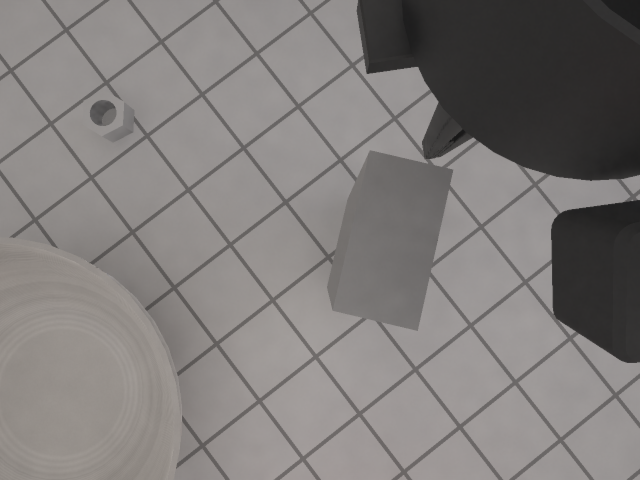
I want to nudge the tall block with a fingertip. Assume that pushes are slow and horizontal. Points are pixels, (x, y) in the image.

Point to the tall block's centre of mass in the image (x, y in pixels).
(372, 245)
